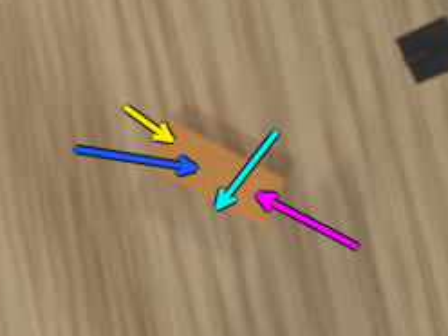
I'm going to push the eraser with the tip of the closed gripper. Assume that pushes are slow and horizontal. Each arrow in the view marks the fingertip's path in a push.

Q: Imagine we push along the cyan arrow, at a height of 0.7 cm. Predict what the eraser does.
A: It slides, and turns clockwise by about 50° (seen from above).

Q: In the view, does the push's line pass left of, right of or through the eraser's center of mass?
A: Right of it

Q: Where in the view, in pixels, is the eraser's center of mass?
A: (215, 173)

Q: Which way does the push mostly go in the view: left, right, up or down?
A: down

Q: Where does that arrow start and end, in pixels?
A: From (275, 133) to (218, 206)
